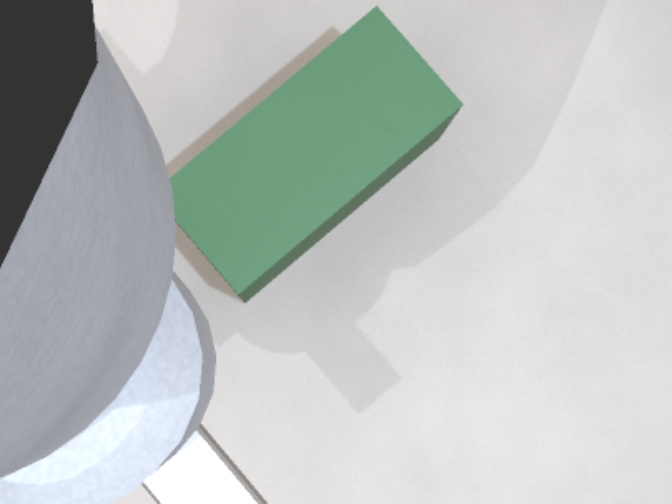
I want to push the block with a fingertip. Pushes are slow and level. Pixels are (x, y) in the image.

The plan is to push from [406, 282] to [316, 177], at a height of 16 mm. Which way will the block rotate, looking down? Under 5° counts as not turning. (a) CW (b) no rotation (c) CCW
b
